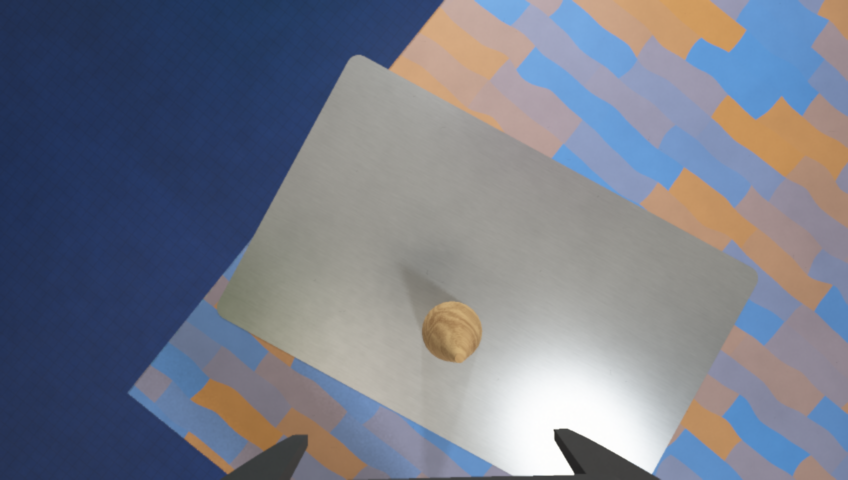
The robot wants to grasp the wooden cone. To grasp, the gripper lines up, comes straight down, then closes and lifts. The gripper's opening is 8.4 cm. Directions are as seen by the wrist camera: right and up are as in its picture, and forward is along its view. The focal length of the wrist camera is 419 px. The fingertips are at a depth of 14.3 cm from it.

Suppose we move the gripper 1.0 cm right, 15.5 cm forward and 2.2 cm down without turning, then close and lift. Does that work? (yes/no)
no

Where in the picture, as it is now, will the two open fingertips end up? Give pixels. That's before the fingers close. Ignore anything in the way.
(382, 366) and (500, 363)

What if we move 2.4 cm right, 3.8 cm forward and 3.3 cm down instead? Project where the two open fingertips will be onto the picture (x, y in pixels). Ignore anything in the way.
(386, 474) and (581, 470)

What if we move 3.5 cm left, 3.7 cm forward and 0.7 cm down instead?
(250, 413) and (445, 409)

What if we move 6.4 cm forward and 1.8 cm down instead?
(343, 414) and (513, 410)

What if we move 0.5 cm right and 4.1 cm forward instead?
(345, 394) and (535, 390)

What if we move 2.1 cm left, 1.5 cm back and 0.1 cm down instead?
(224, 467) and (499, 461)
